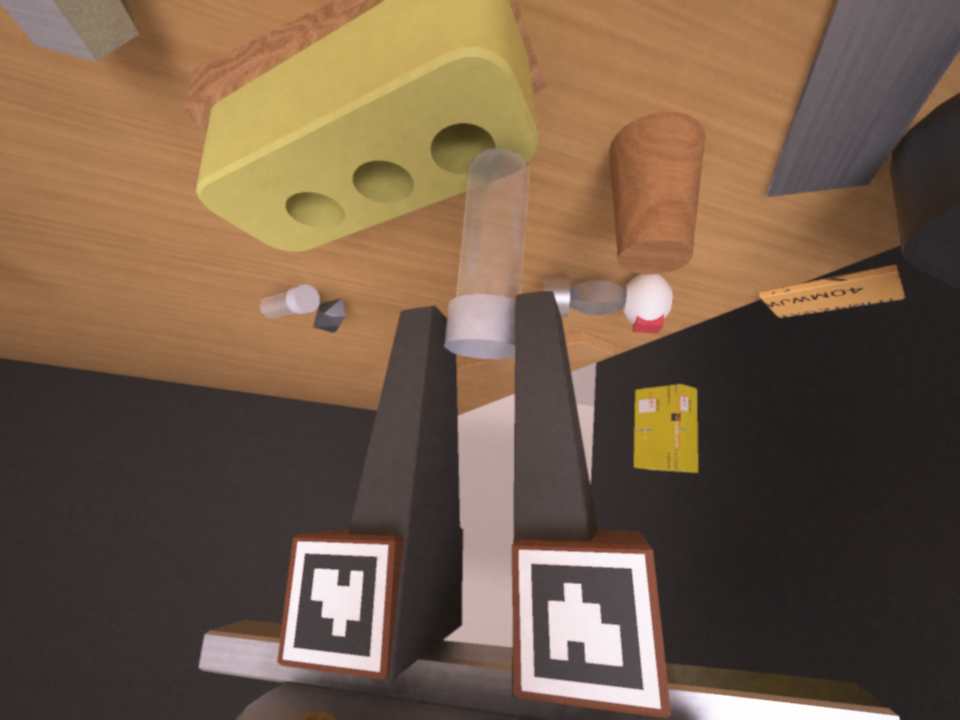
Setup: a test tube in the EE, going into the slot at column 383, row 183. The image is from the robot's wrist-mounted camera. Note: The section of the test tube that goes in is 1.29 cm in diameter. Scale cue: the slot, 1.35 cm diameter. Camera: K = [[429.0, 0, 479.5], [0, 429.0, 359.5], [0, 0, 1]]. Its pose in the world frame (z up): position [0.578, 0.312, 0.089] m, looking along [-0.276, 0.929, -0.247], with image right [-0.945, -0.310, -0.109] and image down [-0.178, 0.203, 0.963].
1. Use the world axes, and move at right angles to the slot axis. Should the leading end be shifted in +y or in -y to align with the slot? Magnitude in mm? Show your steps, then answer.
Move right ≈ -25.5 mm, along [-0.96, -0.24, -0.16]
Move away from the camera ≈ 6.3 mm, along [-0.26, 0.96, 0.09]
y: -25.5 × -0.24 + 6.3 × 0.96 = 12.2 mm
=> +y, 12.2 mm

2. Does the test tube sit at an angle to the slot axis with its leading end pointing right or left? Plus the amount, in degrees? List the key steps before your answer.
Leading end at [499, 166]
30 mm back along its center line: [488, 297]
If it were straight, that would be at [511, 291]
The difference has a component of 20.6 px left
At about 5.07 px/mm, that's 20.6 / 5.07 = 4.1 mm
Its back end leans asin(4.1 / 30) = 8° that way, so its leading end points right
=> Right, 8 deg

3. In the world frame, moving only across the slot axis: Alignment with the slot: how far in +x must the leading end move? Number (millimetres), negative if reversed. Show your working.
Move right ≈ -25.5 mm, along [-0.96, -0.24, -0.16]
Move away from the camera ≈ 6.3 mm, along [-0.26, 0.96, 0.09]
x: -25.5 × -0.96 + 6.3 × -0.26 = 22.8 mm
=> 22.8

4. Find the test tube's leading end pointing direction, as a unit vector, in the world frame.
[0.03, -0.02, -1.00]

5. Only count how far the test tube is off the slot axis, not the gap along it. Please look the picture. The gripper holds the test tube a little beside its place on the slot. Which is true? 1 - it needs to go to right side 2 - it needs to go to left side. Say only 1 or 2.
2

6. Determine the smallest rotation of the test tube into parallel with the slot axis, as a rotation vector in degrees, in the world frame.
[8, -6, 0]

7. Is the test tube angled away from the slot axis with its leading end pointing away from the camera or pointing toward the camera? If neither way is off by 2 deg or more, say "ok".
Toward

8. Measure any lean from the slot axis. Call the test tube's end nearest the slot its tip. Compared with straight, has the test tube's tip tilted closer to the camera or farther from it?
Closer to the camera.

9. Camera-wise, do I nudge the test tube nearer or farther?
farther

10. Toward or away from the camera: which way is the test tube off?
Toward the camera

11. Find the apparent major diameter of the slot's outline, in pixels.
62 px

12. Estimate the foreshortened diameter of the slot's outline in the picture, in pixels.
42 px

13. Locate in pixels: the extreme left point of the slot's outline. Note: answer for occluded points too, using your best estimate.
[353, 183]

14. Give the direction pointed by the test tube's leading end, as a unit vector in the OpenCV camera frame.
[0.08, -0.97, 0.22]

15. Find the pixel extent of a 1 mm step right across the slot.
4.5

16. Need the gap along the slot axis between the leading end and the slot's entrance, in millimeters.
1.2 mm

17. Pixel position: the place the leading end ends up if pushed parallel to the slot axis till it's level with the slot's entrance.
[499, 161]
